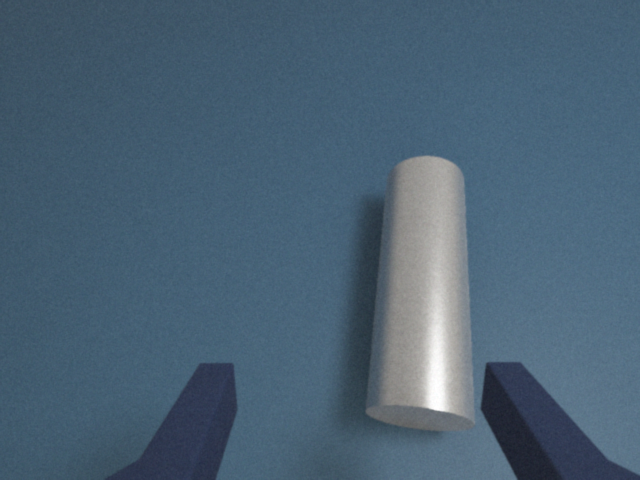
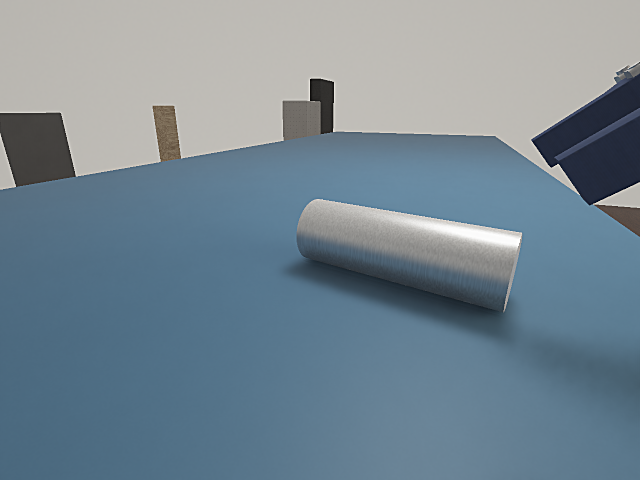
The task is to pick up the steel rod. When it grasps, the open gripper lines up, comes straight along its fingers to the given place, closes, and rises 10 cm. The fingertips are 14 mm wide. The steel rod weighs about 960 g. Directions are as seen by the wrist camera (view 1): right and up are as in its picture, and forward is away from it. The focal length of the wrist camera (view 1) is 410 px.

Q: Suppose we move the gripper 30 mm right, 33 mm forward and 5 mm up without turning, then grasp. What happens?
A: The fingers miss it, and close on air.

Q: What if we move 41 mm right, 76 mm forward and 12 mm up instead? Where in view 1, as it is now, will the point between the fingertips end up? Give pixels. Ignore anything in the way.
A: [436, 296]

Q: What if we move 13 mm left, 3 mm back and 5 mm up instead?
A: [306, 369]

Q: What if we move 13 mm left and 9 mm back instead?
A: [302, 402]

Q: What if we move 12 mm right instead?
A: [406, 387]
